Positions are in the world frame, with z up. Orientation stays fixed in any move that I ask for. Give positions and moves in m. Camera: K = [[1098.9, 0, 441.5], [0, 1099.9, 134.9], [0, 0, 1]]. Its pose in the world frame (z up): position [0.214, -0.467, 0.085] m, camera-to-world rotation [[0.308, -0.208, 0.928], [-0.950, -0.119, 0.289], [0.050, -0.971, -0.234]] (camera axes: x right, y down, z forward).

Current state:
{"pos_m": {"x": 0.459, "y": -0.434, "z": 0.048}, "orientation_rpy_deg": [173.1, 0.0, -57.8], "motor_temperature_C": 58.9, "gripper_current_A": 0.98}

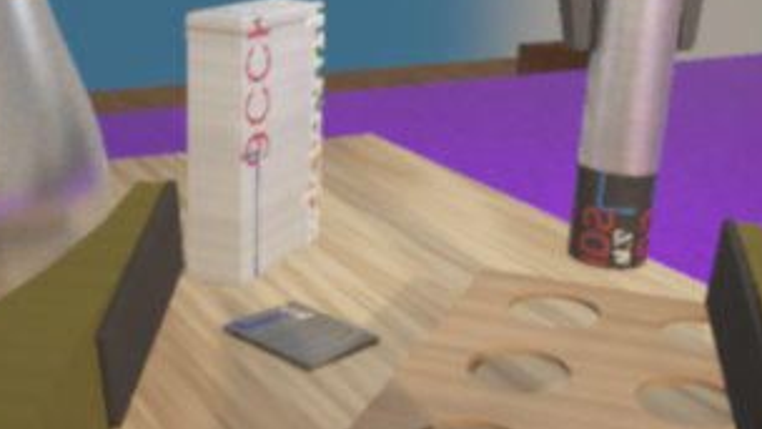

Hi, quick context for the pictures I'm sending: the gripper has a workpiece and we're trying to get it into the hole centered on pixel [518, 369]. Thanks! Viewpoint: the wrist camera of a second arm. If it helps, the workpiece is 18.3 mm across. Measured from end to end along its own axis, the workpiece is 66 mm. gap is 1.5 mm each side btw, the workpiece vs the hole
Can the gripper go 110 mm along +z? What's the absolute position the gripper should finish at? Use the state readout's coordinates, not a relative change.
{"x": 0.459, "y": -0.434, "z": 0.158}

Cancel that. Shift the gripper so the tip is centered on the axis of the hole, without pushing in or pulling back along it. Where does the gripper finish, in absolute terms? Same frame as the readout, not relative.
{"x": 0.419, "y": -0.424, "z": 0.048}
